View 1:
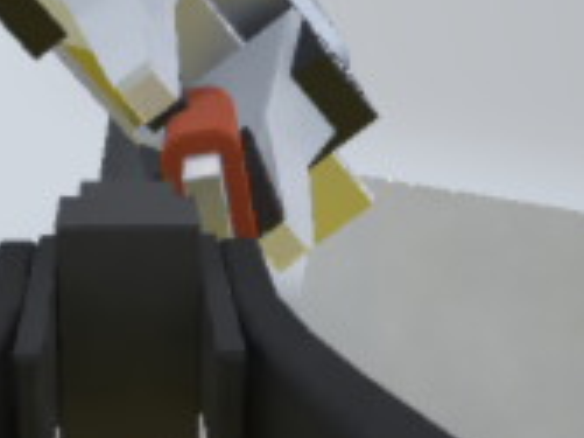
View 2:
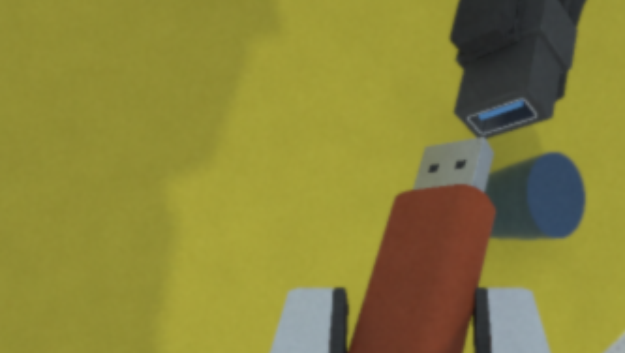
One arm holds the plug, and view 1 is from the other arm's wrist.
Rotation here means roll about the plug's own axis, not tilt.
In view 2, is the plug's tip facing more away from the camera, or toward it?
away
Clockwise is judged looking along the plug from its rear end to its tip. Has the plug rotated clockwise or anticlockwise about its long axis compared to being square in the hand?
anticlockwise
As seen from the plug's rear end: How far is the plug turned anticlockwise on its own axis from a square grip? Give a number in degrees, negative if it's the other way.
29.1
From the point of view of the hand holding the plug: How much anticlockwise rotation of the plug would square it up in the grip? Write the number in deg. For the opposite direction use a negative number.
-29.1
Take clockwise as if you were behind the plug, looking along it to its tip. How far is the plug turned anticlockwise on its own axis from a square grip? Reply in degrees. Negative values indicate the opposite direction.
29.1
